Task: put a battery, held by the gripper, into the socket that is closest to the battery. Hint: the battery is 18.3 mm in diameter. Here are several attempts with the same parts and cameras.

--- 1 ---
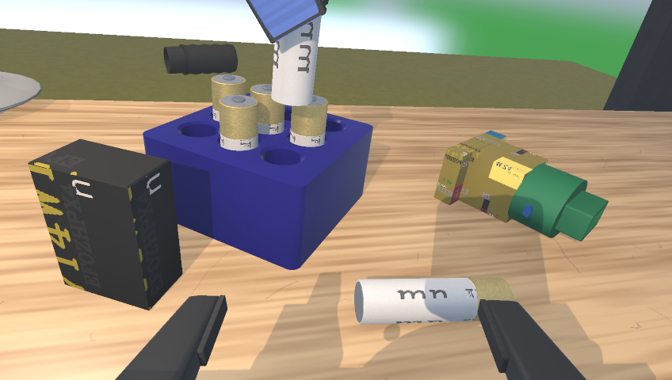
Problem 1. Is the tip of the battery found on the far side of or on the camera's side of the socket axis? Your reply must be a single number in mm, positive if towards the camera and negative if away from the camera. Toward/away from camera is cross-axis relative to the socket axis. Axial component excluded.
-1.1
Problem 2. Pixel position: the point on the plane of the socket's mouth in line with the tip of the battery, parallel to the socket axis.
[288, 154]

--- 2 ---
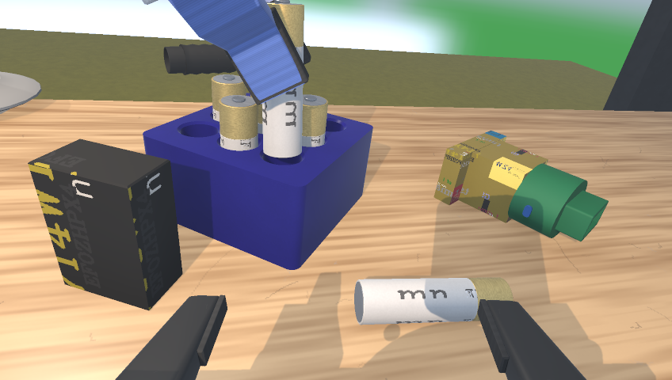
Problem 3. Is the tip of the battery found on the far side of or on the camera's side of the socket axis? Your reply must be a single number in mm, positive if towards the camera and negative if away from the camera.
0.0
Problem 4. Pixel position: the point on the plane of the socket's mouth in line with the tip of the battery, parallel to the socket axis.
[282, 154]

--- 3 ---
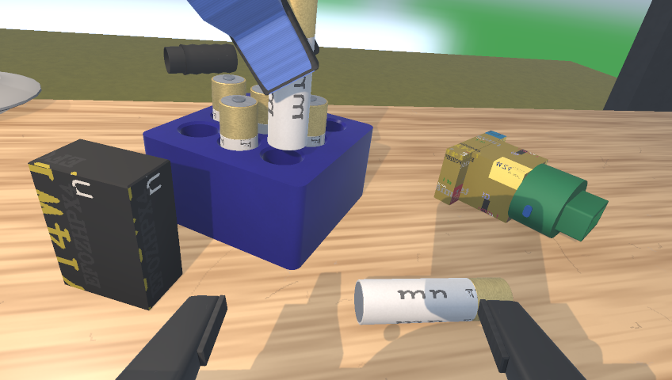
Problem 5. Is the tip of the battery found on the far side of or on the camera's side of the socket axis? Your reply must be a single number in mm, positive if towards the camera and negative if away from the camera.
2.5
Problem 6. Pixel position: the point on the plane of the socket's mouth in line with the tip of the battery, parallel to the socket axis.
[286, 157]

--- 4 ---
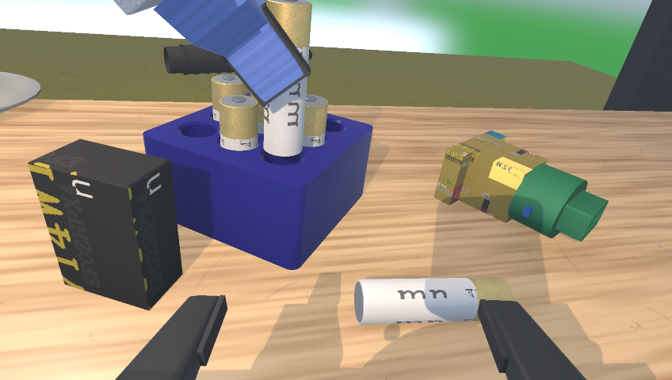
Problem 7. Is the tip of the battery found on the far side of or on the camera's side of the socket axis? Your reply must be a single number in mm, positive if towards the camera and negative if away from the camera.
0.2
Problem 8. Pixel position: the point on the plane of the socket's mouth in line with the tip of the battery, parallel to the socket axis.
[282, 155]

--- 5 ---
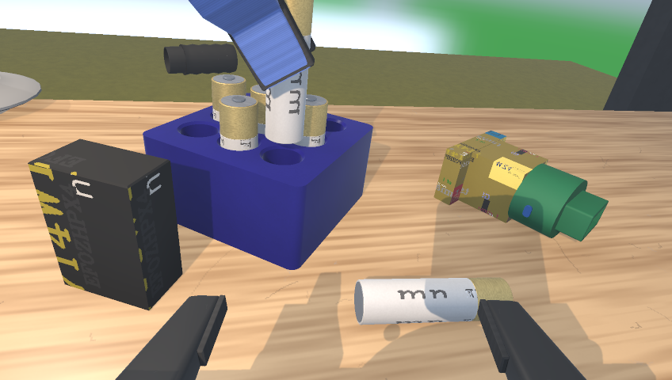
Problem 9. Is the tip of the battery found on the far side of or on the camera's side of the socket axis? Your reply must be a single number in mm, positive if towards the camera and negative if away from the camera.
-5.5
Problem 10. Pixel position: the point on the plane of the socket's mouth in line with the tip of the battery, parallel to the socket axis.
[283, 150]
